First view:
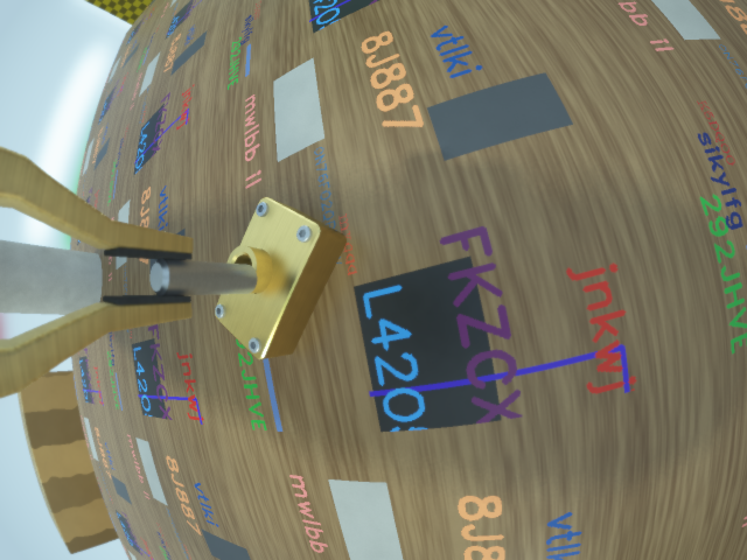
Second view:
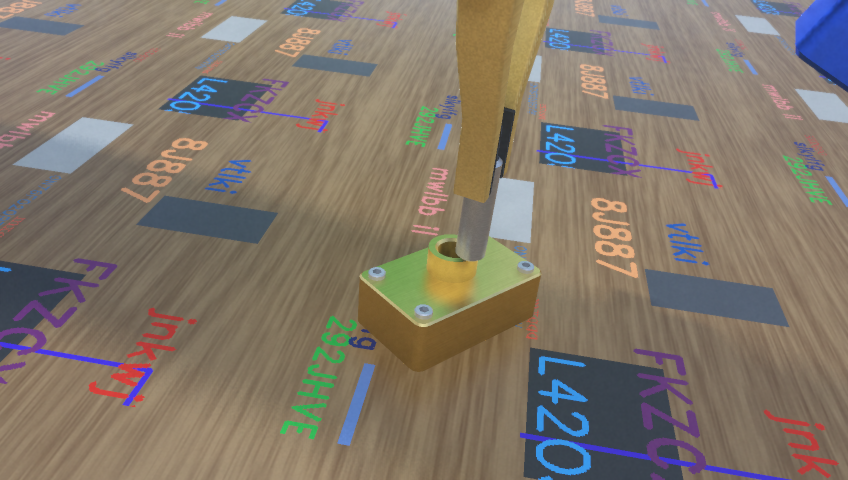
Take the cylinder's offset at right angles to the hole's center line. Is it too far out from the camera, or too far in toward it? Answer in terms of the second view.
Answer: Too far in toward the camera, 6.1 mm.

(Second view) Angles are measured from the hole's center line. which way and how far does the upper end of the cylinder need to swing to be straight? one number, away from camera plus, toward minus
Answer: +4°

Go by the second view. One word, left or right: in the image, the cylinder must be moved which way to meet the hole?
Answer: left

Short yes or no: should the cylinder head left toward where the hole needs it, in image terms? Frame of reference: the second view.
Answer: Yes
